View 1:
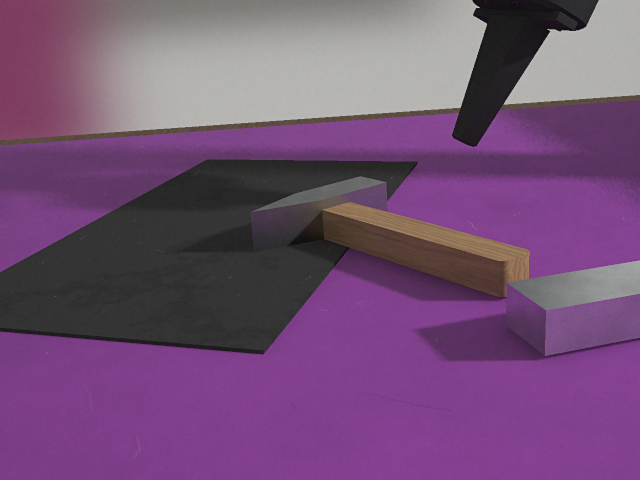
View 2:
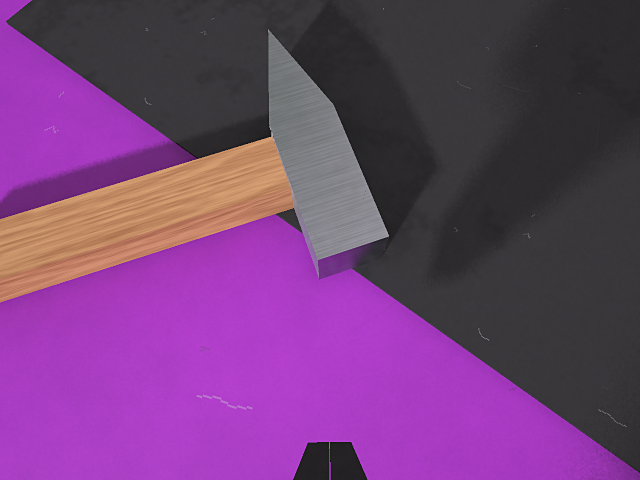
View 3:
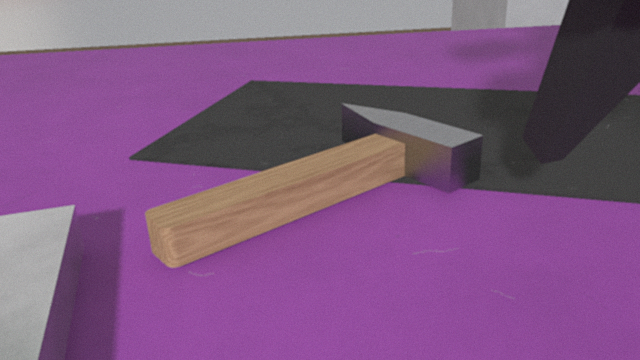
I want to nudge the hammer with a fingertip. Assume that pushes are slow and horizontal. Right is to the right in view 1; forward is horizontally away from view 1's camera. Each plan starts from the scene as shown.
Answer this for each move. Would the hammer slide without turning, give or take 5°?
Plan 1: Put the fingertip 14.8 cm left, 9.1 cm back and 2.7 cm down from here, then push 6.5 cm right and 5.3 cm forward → Yes
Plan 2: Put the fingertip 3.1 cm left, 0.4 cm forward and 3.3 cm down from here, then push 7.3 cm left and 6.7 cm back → No
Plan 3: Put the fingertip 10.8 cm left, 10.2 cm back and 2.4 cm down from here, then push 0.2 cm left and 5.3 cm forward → No
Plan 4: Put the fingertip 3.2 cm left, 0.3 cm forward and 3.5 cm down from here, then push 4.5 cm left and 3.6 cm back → Yes
